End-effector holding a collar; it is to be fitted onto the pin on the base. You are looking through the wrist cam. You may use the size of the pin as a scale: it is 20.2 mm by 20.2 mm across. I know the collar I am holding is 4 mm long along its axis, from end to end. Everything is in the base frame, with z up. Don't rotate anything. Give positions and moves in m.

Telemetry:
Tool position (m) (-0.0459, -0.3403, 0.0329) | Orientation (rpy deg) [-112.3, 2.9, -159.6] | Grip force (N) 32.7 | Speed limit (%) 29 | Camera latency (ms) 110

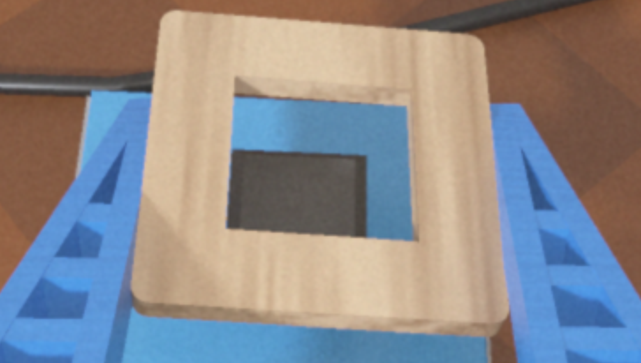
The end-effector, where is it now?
(-0.0459, -0.3403, 0.0329)
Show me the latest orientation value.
[-112.3, 2.9, -159.6]
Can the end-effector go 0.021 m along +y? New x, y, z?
(-0.0459, -0.3193, 0.0329)
